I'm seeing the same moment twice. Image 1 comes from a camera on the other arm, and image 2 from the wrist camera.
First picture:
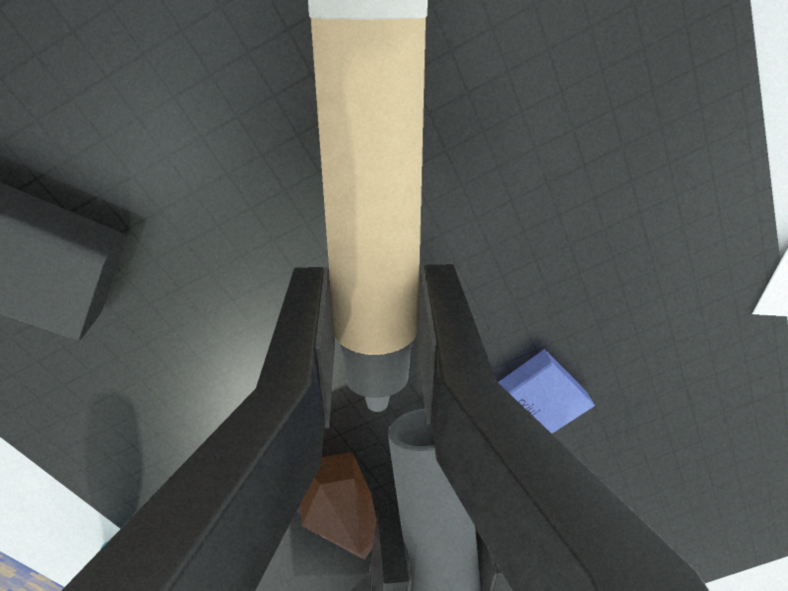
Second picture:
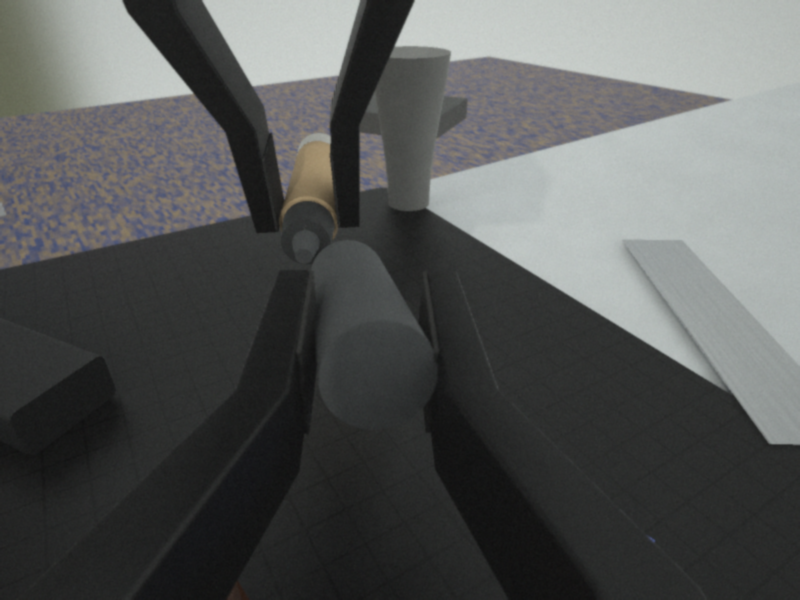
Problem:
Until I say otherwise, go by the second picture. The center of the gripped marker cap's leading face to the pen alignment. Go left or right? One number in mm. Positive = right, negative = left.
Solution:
-11.2
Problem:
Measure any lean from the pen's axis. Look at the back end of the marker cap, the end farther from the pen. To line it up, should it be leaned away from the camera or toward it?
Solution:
Away
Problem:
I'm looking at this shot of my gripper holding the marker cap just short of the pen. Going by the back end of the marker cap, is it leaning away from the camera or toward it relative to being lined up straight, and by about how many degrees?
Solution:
Toward the camera, 14°
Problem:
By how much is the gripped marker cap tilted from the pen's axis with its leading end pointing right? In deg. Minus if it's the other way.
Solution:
-4
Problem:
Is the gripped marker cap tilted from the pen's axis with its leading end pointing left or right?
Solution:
left
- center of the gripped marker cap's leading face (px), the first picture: (426, 427)
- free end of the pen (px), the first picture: (377, 404)
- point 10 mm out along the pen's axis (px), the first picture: (378, 437)
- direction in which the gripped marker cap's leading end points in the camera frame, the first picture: [-0.12, -0.95, -0.29]
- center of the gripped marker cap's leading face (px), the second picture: (347, 275)
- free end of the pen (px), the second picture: (303, 256)
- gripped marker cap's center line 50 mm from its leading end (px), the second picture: (375, 363)
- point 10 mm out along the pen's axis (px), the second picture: (300, 275)
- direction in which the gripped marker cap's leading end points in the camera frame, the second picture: [-0.18, -0.32, 0.93]
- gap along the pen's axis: 8.8 mm
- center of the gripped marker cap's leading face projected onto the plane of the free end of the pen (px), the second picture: (347, 258)
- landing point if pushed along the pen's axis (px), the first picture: (427, 398)
